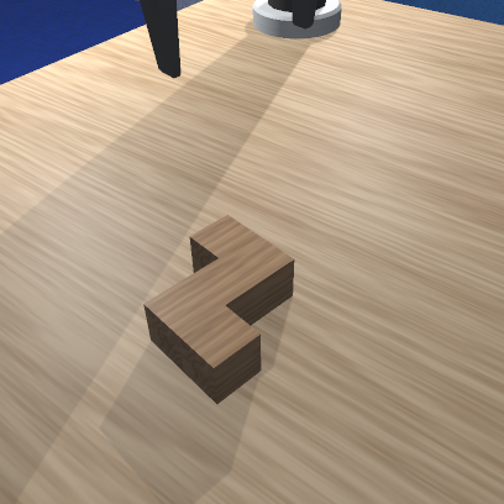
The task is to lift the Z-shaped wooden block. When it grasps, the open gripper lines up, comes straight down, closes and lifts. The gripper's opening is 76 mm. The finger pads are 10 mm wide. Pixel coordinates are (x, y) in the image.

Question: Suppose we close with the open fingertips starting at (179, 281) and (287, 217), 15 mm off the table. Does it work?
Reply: Yes.
